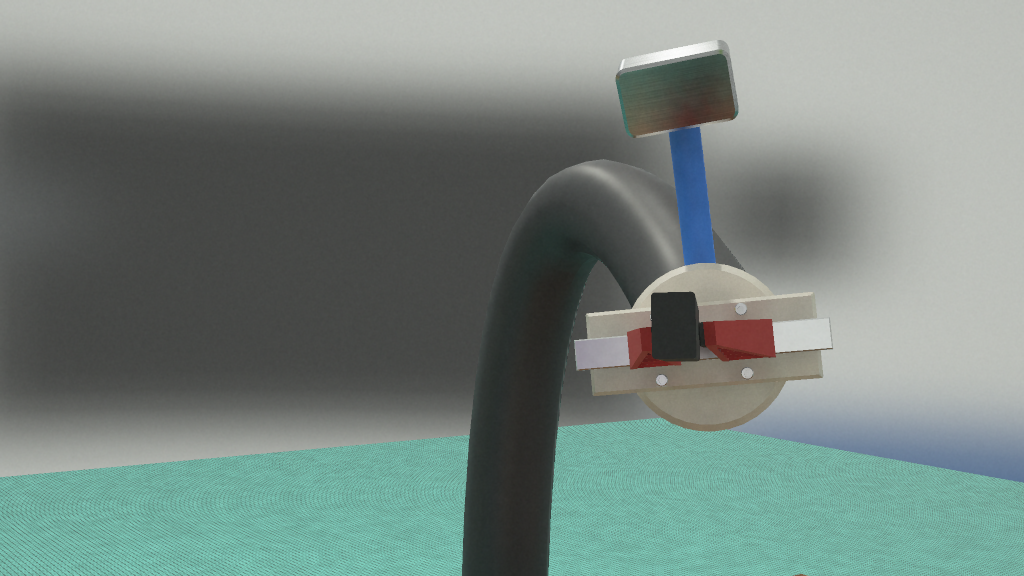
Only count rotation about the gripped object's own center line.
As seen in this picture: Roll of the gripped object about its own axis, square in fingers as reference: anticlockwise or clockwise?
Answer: clockwise
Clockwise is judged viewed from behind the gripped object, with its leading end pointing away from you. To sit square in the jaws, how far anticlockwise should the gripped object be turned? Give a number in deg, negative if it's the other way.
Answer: -4
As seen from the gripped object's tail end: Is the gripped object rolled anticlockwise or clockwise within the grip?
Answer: anticlockwise
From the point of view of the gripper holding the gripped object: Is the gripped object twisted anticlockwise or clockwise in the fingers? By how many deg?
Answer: anticlockwise, 4°
